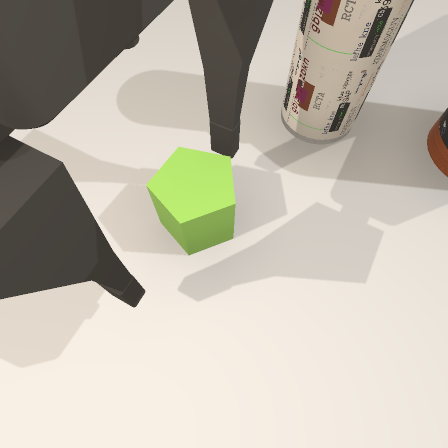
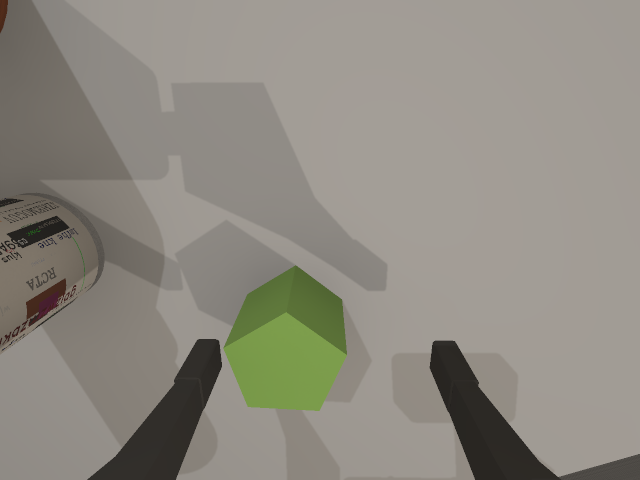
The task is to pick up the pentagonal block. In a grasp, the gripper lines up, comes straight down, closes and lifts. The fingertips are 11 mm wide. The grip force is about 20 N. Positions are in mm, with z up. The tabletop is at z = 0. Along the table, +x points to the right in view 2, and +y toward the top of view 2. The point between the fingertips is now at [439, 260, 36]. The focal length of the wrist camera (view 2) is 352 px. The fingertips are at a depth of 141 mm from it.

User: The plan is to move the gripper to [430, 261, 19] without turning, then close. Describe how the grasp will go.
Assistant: It's held firmly, and lifts cleanly.
